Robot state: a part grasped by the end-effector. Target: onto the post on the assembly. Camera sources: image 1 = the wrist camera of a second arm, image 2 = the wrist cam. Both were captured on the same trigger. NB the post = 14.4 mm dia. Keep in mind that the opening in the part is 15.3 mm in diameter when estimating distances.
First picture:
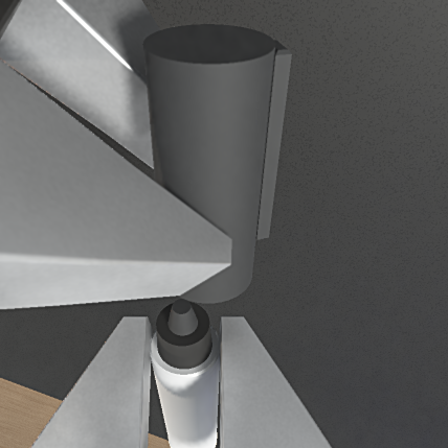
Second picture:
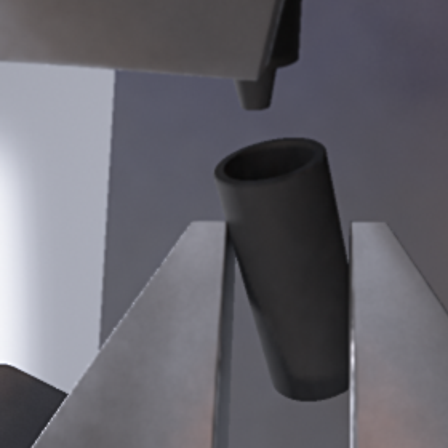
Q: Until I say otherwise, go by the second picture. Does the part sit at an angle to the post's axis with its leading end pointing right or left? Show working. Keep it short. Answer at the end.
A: Leading end at (269, 159)
30 mm back along its center line: (305, 310)
If it were straight, that would be at (275, 312)
The difference has a component of 29.5 px right
At about 5.51 px/mm, that's 29.5 / 5.51 = 5.4 mm
Its tail end leans asin(5.4 / 30) = 10° that way, so its leading end points left
Final answer: Left
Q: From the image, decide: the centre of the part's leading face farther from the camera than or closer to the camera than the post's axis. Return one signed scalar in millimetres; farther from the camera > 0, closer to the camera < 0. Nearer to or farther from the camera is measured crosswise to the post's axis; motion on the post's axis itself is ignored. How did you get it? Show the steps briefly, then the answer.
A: The second picture: leading end at (269, 159), post at (255, 105)
The first picture: leading end at (207, 273), post at (181, 306)
Let g be the gap along the axis, d the offset away from the second picture's camera, and s the offset to the right in the second picture
s ≈ 1.7 mm
In the second picture it looks 8.6 mm out along the axis: 0.95 g - 0.32 d = 8.6
In the first picture it looks 6.0 mm across the axis (right is positive): 0.97 d + 0.25 s = 6.0
Solving: g = 11.0 mm, d = 5.7 mm
Final answer: 5.7
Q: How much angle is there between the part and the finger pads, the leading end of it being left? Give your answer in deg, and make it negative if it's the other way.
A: 10
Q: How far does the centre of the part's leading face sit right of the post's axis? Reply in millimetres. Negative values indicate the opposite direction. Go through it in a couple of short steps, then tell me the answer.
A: Leading end at (269, 159), post at (255, 105)
Gap along the axis ≈ 11.1 mm
Pushed straight on, it lands at (266, 93)
Its miss has a component of 11.4 px right
Scale that way ≈ 6.68 px/mm
Offset = 11.4 / 6.68 = 1.7 mm
Final answer: 1.7
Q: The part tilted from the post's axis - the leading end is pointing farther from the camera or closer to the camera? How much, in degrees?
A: Farther, 1°
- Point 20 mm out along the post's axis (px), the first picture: (176, 247)
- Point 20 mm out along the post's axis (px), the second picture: (261, 226)
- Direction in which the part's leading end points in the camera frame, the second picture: [-0.18, -0.87, -0.46]
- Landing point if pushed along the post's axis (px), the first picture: (207, 303)
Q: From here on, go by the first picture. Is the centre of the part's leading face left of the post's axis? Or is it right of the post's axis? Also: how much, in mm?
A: Right, 6.0 mm
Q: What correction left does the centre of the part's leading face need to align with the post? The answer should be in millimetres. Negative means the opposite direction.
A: 6.0
